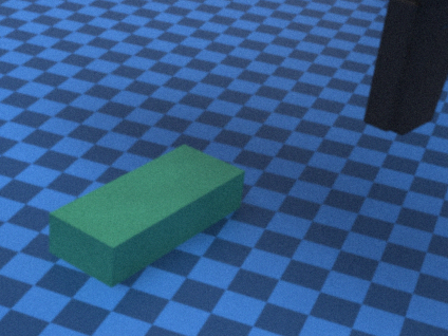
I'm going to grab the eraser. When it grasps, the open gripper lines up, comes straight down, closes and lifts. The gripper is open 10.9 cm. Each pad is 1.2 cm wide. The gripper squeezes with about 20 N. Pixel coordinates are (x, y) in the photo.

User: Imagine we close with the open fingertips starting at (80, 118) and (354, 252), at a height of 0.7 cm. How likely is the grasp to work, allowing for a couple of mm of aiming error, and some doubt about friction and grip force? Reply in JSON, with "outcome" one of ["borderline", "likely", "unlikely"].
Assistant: {"outcome": "likely"}
